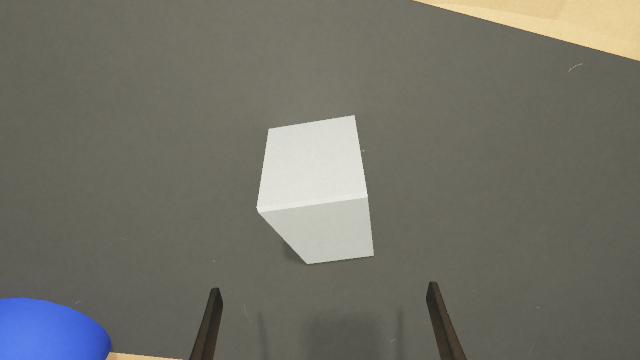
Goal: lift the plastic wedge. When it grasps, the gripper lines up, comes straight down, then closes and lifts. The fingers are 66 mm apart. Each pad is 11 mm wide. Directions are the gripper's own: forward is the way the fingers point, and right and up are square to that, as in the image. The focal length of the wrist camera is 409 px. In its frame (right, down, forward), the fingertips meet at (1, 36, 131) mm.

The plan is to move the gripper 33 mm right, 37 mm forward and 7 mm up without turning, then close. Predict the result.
A finger hits the plastic wedge on the way in.

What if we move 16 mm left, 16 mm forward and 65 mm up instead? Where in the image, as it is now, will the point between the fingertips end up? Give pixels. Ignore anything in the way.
(255, 81)

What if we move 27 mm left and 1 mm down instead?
(241, 297)
